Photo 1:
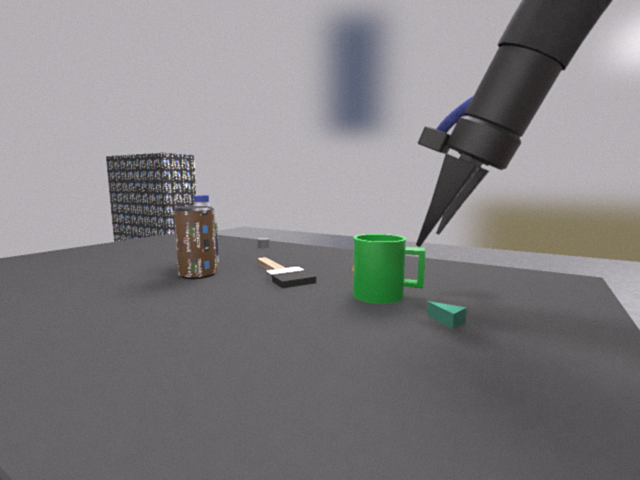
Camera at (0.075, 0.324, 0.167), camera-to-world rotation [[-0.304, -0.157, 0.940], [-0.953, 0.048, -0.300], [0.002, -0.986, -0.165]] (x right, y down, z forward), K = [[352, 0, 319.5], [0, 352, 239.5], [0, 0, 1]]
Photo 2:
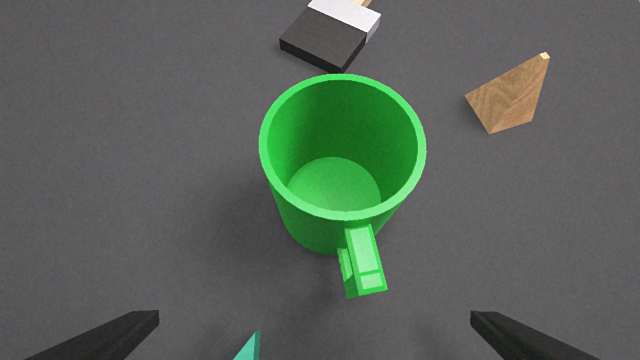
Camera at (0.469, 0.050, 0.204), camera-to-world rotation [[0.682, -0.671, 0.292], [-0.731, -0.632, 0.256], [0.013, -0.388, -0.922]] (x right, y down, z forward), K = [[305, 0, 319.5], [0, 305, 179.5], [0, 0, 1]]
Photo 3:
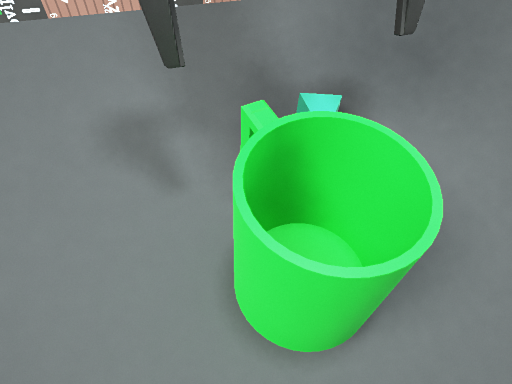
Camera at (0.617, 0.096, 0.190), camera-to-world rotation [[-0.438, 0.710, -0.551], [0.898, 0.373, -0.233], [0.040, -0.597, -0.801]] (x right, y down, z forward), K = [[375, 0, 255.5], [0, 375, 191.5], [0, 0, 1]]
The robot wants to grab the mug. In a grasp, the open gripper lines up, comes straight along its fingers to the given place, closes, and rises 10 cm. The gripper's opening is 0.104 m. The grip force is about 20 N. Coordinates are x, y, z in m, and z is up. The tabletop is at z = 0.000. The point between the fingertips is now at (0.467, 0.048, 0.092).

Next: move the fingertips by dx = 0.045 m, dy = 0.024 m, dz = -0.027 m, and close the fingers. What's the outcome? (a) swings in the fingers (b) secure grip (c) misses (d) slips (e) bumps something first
b

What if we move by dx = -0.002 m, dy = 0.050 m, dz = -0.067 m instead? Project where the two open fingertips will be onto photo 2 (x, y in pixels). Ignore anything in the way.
(160, 252) and (340, 252)

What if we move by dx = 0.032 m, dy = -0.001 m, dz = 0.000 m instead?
(235, 249) and (519, 250)

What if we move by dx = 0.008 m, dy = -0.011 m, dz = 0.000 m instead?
(199, 321) and (509, 322)

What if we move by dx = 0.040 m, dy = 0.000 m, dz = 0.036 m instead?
(221, 198) and (613, 201)

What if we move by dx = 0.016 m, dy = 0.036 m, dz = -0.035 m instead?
(176, 233) and (391, 234)

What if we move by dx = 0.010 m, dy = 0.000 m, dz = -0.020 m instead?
(204, 294) and (460, 295)

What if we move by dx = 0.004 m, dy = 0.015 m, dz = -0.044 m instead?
(191, 286) and (405, 286)
